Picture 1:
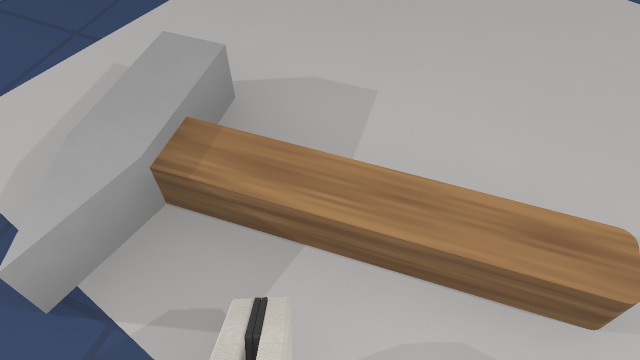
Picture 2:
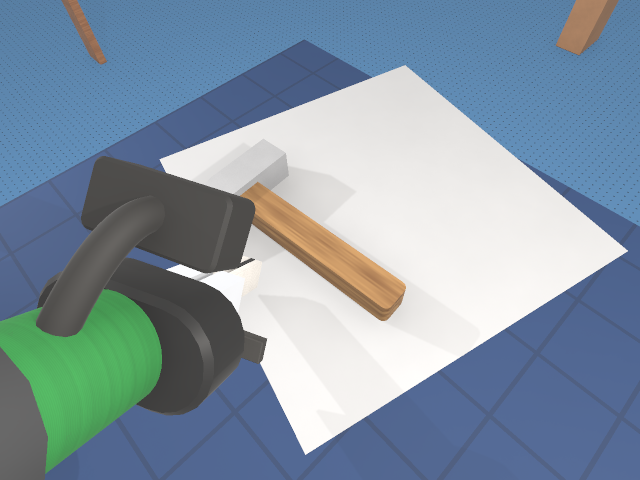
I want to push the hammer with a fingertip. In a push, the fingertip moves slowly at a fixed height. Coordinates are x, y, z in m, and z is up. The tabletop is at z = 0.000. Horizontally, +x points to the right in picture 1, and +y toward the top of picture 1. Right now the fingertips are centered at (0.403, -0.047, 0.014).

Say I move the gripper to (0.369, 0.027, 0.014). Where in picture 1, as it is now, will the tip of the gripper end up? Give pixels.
(184, 136)

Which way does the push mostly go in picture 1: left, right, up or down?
up

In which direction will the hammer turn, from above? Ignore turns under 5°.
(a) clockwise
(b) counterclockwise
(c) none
b
